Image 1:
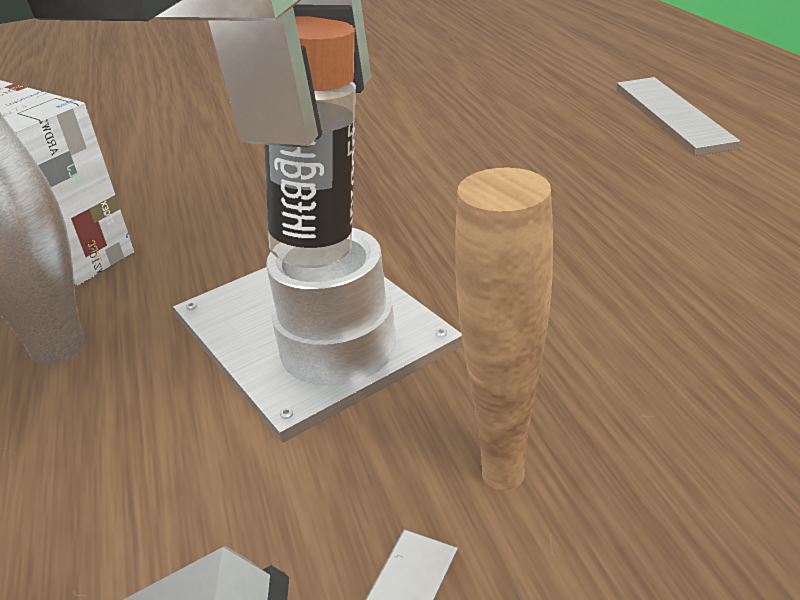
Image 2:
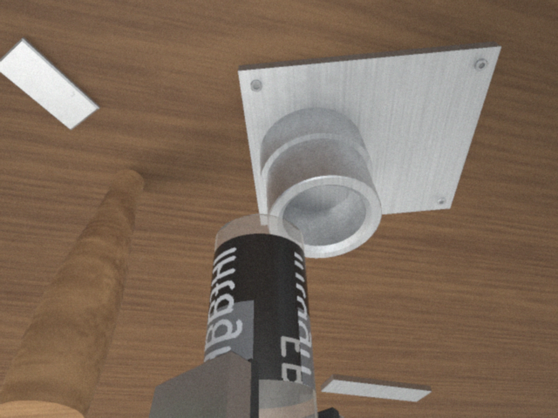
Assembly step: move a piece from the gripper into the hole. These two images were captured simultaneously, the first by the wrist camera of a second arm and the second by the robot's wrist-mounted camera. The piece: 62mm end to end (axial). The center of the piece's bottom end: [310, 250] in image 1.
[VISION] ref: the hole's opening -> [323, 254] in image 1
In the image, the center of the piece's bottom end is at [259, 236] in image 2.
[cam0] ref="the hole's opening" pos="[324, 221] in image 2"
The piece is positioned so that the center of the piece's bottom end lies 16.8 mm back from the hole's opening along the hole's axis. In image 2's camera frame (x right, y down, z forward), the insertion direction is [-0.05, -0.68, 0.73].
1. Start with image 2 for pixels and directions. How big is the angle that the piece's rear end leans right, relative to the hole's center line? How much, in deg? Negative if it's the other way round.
-2
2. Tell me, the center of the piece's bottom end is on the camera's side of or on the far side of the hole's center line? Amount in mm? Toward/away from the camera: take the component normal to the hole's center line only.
14.5 mm to the camera's side
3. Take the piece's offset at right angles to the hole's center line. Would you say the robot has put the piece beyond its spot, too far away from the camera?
No
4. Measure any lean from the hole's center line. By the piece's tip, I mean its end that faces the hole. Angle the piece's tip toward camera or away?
away
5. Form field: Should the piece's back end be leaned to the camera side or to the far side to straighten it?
The back end should be leaned 8° to the camera side.
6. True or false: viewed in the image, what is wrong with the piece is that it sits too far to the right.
False
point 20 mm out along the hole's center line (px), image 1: [314, 200]
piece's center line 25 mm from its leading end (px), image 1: [309, 169]
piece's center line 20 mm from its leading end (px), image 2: [259, 305]
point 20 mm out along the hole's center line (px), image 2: [334, 270]
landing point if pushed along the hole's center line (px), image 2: [258, 195]
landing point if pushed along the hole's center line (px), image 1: [318, 298]
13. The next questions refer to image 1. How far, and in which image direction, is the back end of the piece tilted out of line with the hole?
8° to the right
